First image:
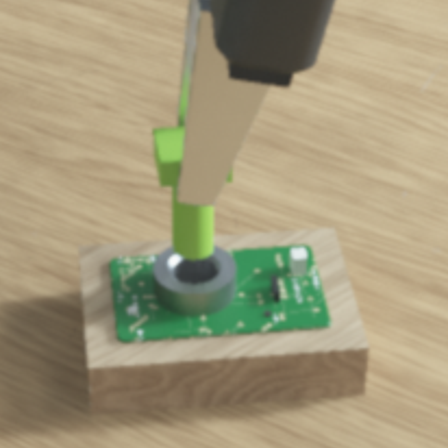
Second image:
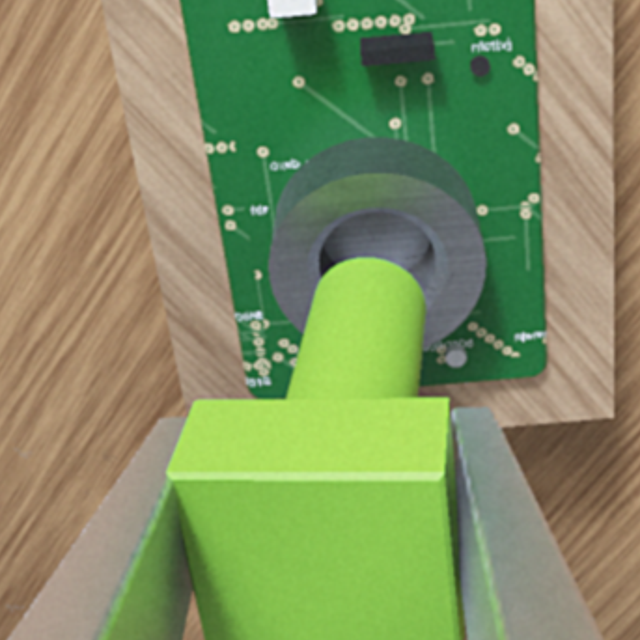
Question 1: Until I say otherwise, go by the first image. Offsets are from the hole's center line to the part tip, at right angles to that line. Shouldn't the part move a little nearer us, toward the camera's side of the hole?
Yes
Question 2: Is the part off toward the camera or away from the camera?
away from the camera
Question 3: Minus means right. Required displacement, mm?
-1 mm
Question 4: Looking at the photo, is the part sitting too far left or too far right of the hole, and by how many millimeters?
Too far left, 1 mm
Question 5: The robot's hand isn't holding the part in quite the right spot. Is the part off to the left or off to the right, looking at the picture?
It's off to the left.
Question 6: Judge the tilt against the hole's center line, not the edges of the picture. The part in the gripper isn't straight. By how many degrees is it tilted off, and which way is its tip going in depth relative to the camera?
7°, tip toward the camera
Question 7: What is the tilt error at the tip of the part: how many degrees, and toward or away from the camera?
7° toward the camera
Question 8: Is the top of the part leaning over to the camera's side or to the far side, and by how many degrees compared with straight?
To the far side, 7 degrees.
